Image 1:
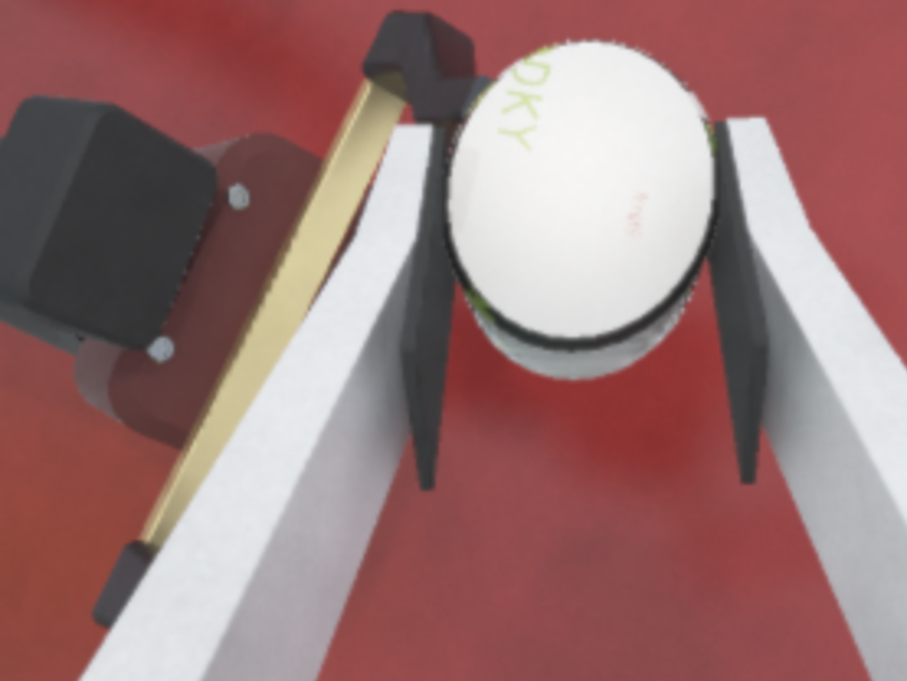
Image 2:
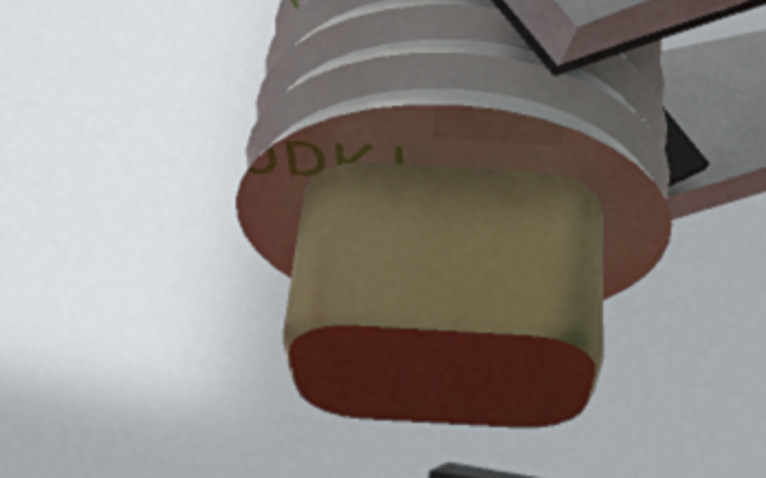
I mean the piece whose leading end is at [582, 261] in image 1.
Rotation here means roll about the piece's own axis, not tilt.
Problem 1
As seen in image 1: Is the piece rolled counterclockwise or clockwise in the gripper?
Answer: clockwise
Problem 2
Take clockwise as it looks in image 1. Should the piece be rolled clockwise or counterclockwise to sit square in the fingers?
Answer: counterclockwise
